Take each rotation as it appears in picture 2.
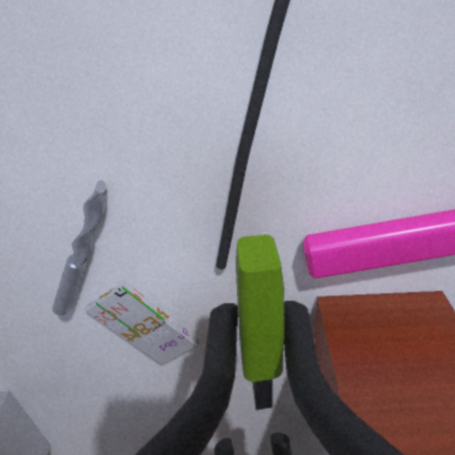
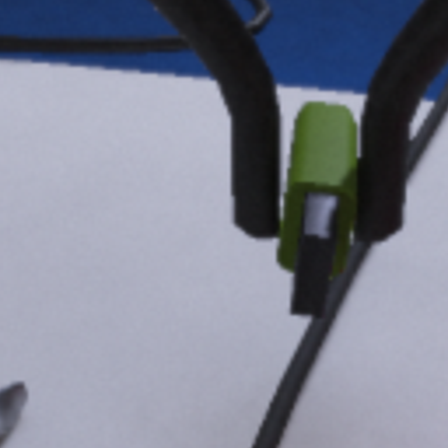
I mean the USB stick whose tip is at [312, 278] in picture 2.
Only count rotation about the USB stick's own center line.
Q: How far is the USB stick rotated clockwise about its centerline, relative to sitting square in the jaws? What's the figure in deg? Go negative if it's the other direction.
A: 7

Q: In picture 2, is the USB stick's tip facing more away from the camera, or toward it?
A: Toward

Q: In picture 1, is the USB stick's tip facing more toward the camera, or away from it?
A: Away
